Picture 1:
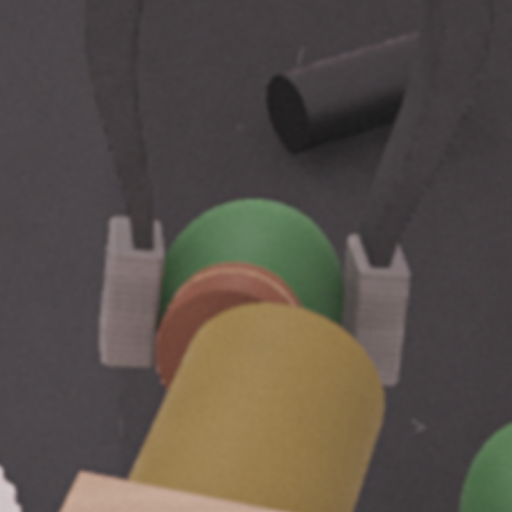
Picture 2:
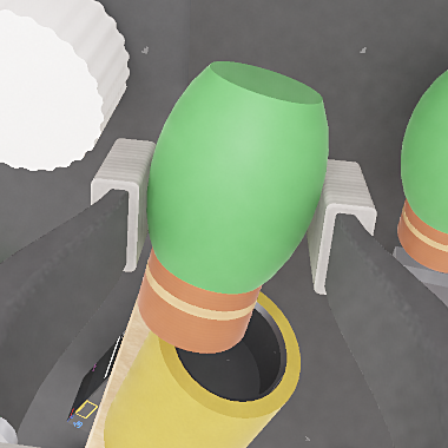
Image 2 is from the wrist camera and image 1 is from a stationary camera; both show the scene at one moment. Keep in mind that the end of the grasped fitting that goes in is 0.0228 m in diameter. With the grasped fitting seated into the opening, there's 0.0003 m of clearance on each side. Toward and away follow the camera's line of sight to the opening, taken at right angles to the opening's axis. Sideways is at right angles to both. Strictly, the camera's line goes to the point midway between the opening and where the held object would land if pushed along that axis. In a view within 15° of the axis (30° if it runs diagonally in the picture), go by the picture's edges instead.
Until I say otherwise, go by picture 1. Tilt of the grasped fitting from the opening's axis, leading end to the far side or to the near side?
near side

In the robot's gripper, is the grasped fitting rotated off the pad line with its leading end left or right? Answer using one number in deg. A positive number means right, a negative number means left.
-11.4

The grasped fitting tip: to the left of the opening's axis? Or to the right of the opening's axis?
left
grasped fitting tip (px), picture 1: (226, 356)
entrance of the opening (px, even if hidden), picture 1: (283, 388)
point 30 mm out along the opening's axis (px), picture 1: (326, 277)
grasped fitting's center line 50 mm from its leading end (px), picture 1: (261, 269)
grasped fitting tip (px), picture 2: (190, 315)
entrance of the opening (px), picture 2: (230, 340)
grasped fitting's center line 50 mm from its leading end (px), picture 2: (264, 87)
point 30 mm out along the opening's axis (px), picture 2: (289, 254)
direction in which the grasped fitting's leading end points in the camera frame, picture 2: [-0.27, 0.92, 0.28]
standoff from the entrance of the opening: 4.0 mm
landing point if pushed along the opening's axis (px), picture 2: (184, 325)
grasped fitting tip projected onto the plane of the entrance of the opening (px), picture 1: (219, 372)
